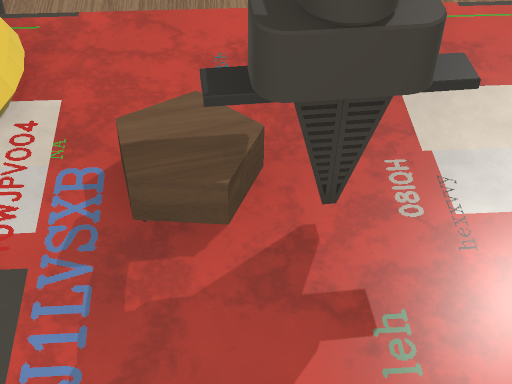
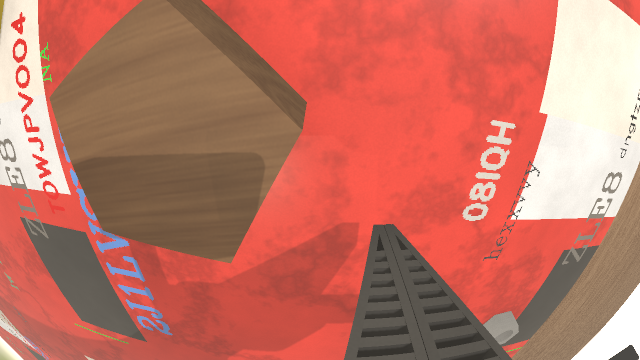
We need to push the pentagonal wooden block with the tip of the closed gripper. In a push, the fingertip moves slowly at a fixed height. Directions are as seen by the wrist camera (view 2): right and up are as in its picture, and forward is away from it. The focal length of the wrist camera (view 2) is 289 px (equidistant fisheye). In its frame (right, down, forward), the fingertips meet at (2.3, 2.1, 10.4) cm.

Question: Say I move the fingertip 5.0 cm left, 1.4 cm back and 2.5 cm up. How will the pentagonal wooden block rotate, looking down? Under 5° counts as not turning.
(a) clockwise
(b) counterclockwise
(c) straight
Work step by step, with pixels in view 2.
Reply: The push goes from (381, 237) to (234, 168).
In view 2, it goes mostly left.
The center of mass is at (171, 135).
The push's line passes through the center of mass.
Pushing left, through the center of mass, slides it with almost no turn.
Answer: c
